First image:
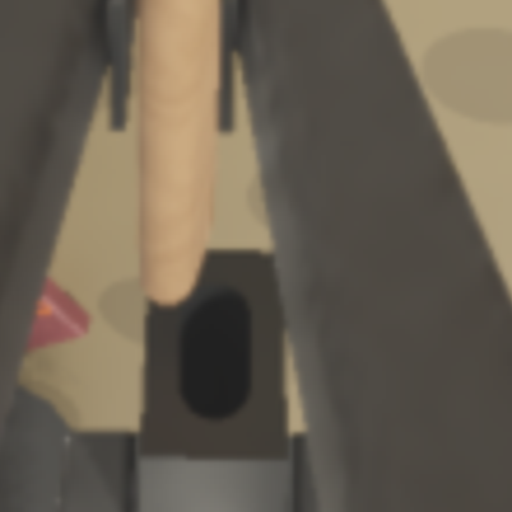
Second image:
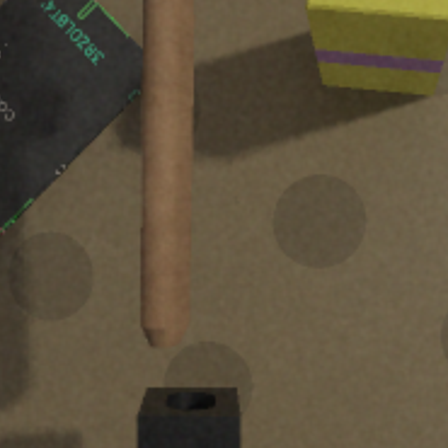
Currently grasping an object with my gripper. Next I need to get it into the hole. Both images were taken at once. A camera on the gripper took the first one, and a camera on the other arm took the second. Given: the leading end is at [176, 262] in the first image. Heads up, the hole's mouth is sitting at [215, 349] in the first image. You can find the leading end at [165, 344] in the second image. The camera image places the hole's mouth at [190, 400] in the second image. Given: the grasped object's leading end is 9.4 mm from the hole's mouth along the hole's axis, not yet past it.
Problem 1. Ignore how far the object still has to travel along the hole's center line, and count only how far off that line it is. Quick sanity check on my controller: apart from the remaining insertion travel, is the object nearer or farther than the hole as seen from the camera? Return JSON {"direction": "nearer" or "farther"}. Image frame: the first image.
{"direction": "farther"}
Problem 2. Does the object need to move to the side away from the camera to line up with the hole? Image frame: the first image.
No
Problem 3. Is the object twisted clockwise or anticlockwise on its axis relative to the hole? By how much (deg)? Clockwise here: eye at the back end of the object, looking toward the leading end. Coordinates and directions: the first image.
16° clockwise
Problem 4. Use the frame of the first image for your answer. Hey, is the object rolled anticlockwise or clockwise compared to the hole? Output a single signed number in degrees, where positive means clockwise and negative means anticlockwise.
16
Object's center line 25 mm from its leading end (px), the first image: [178, 152]
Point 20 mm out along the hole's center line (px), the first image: [217, 270]
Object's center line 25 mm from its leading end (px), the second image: [166, 211]
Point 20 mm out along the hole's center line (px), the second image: [191, 292]
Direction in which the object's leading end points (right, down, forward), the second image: [-0.02, 0.99, 0.15]
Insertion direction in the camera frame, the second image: [-0.01, 0.99, 0.16]
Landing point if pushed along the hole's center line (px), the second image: [165, 393]
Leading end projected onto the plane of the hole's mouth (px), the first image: [176, 298]
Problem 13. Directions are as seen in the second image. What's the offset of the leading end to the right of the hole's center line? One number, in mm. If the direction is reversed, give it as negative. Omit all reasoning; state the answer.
-4.8
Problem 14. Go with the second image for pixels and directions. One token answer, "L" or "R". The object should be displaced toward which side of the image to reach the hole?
R
